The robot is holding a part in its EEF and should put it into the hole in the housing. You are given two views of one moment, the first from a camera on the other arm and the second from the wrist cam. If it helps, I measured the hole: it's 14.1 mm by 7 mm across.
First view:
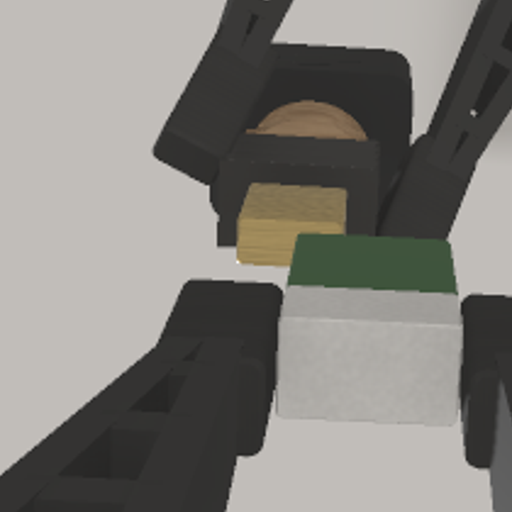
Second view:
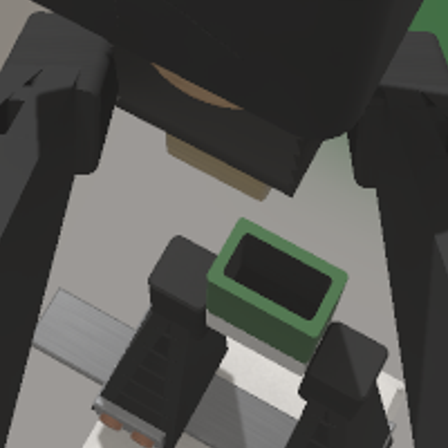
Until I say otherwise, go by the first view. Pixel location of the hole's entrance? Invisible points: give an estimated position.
x=371, y=279
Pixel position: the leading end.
x=289, y=244
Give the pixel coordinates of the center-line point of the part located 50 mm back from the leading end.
x=308, y=158
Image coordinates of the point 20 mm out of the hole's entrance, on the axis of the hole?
x=373, y=231
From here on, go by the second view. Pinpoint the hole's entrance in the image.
x=277, y=276
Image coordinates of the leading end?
x=226, y=156
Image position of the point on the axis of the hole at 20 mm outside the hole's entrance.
x=285, y=236
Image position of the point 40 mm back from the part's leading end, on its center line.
x=233, y=22
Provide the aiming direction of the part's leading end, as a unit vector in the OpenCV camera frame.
[-0.06, 0.42, 0.91]
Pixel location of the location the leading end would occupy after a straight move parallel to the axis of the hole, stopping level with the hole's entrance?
x=223, y=216
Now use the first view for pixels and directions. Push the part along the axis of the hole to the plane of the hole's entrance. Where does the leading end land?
x=275, y=307
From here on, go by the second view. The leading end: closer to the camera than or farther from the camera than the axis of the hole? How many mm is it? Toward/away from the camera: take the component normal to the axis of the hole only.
Farther, 7.6 mm
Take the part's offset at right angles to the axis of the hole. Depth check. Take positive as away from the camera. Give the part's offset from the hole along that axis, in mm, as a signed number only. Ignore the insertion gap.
+7.6
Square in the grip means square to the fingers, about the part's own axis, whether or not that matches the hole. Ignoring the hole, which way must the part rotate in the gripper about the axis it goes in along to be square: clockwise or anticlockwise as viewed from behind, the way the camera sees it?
anticlockwise
